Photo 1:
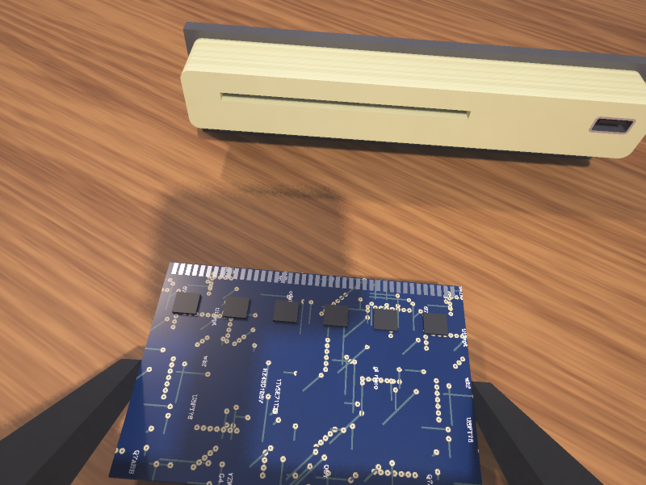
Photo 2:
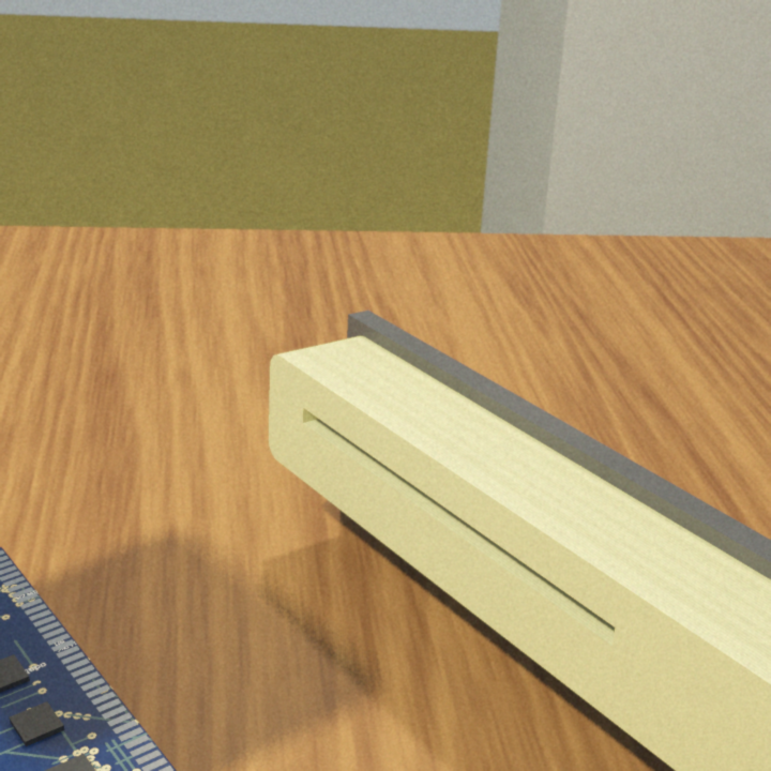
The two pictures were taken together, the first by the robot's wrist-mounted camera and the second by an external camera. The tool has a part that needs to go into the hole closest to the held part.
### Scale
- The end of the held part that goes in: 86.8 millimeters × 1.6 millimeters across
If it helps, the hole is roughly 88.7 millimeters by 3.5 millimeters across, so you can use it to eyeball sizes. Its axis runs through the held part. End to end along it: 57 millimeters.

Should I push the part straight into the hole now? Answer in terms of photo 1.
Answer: No. Tilt the part's rear end 5° to the near side, pivoting on its leading end. Move the part 7.1 mm right and 15.0 mm to the near side. Then slide it straight in.
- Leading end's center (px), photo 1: (315, 275)
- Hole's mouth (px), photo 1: (345, 106)
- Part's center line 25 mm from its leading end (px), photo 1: (308, 356)
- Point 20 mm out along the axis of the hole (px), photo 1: (344, 143)
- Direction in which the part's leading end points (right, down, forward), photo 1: [0.07, -0.84, 0.54]
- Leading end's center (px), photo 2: (99, 674)
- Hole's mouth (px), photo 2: (437, 511)
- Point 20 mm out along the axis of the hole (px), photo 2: (344, 541)
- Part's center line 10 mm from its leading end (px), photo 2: (40, 698)
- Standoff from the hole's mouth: 62.3 mm
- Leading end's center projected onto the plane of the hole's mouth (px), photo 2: (410, 567)
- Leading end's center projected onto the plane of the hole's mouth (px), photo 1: (324, 138)
